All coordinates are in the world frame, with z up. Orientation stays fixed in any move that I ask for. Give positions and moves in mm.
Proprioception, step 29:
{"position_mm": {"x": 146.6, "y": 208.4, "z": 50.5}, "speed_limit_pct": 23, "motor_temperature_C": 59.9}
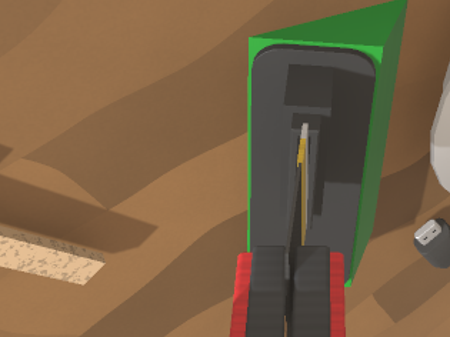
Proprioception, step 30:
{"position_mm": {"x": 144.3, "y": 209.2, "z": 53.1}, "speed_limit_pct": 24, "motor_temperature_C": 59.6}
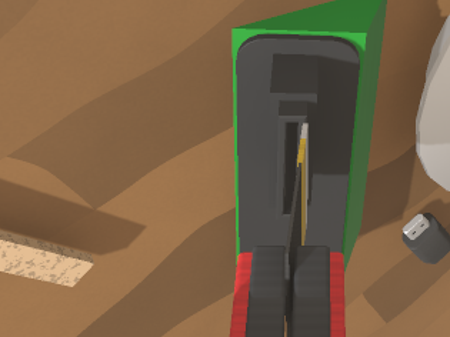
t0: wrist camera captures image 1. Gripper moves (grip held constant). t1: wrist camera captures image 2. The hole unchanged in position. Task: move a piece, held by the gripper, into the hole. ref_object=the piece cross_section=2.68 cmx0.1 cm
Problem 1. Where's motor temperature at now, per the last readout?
59.6 C
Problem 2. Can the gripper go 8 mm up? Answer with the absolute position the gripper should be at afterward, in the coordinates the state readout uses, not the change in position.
{"x": 144.3, "y": 209.2, "z": 61.1}
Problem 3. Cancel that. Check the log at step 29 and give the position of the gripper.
{"x": 146.6, "y": 208.4, "z": 50.5}
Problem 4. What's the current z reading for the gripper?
53.1 mm
